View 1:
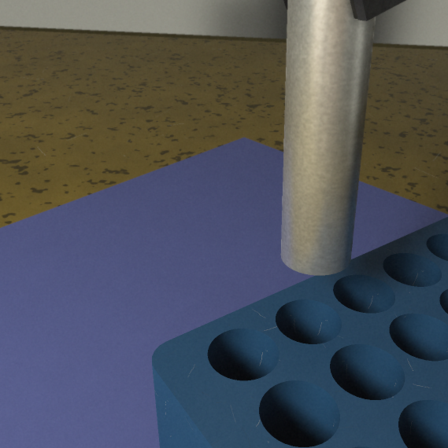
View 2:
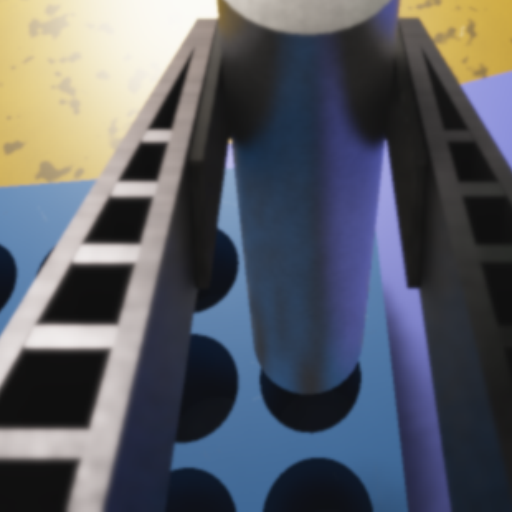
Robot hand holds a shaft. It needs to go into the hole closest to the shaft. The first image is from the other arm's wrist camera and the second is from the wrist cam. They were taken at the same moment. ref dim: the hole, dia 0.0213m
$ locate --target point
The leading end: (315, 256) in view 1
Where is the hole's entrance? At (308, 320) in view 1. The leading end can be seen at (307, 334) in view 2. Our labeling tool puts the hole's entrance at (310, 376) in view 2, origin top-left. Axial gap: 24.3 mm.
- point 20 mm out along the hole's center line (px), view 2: (303, 339)
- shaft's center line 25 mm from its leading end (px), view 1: (320, 179)
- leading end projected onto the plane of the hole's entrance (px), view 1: (308, 317)
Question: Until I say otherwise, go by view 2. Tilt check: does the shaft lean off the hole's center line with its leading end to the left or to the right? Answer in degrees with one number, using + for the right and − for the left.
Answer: -4
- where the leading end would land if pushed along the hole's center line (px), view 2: (315, 380)
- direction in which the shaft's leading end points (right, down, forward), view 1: [0.00, 0.88, 0.47]
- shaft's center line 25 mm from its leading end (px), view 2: (307, 276)
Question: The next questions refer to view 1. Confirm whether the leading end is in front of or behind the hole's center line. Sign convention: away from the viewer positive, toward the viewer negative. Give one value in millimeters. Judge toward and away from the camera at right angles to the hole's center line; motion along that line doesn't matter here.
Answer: 1.4
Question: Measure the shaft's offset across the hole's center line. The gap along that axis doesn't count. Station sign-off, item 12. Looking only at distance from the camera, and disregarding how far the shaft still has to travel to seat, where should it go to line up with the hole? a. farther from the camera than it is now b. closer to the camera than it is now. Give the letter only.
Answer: b
